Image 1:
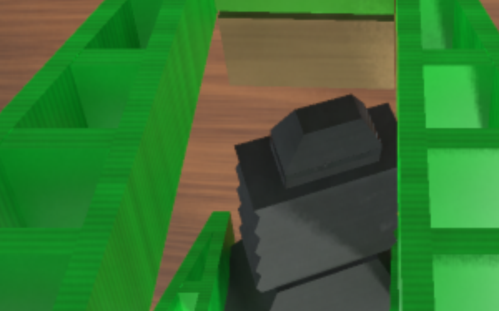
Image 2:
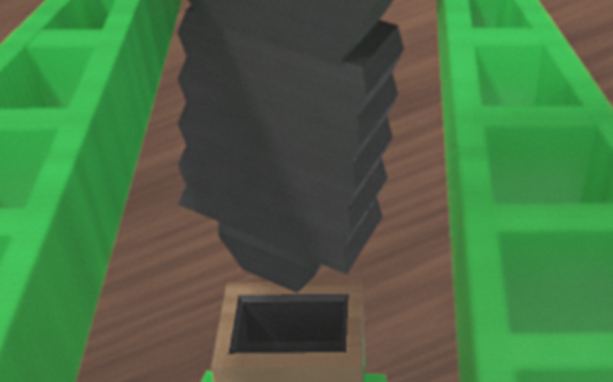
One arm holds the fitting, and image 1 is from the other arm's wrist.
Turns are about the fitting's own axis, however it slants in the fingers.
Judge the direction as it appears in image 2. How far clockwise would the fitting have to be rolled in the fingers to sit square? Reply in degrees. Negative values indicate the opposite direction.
-23
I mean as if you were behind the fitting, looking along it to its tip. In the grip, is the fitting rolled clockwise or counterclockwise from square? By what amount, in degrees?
23° clockwise
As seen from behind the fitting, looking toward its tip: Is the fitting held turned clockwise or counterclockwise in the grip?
Clockwise
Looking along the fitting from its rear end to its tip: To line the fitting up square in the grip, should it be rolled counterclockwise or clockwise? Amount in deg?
23° counterclockwise
